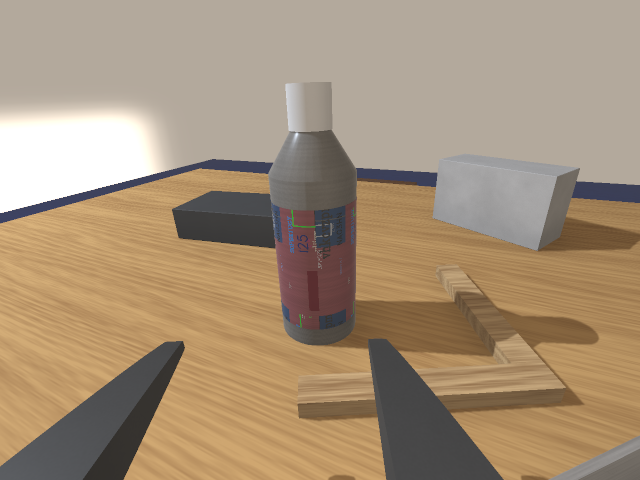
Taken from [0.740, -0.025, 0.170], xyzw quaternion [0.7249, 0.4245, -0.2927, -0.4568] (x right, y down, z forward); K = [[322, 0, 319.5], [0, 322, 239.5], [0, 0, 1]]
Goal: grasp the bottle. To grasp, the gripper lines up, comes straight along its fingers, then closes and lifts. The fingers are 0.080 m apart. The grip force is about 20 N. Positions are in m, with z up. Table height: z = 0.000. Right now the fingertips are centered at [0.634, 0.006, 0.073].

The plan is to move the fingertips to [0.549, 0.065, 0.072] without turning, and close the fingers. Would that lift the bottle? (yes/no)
yes

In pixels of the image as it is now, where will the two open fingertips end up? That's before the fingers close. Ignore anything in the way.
[256, 245] and [366, 242]

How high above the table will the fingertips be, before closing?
0.072 m
